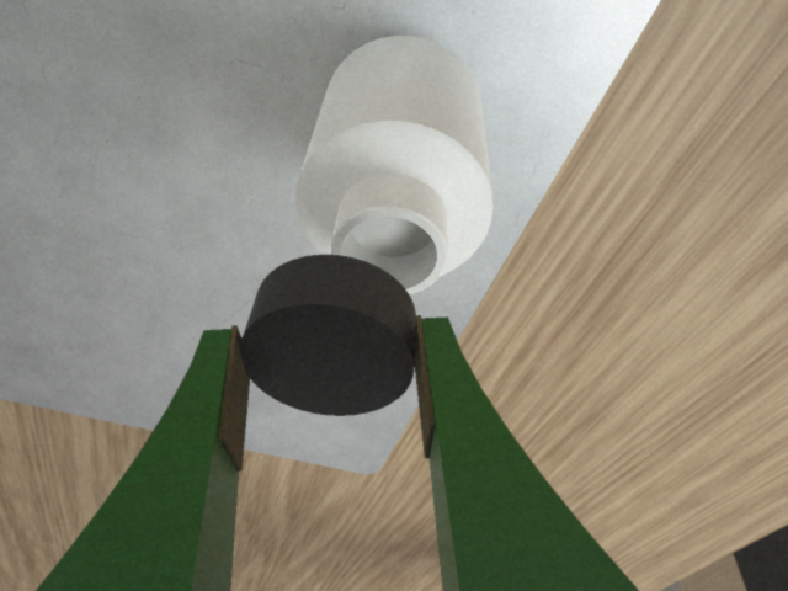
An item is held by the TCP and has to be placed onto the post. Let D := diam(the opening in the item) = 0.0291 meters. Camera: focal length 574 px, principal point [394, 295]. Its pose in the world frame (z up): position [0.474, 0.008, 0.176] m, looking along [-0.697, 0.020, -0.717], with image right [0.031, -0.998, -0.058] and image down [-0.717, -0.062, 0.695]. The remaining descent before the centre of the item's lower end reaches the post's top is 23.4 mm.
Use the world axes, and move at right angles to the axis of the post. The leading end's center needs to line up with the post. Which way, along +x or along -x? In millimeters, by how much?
2.9 mm -x
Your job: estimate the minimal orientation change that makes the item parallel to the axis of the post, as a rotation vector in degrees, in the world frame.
[0, 0, 0]
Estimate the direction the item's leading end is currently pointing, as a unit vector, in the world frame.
[0.00, 0.00, -1.00]
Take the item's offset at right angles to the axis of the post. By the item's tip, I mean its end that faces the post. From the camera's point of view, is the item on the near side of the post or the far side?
The near side.
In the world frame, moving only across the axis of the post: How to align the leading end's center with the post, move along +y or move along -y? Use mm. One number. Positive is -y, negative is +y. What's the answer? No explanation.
9.6
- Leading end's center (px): [336, 314]
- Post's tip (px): [389, 255]
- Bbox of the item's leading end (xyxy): [256, 253, 416, 365]
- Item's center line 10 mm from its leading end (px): [329, 351]
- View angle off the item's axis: 46.8°
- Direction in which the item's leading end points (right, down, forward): [0.06, -0.69, 0.72]
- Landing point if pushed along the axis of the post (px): [349, 243]
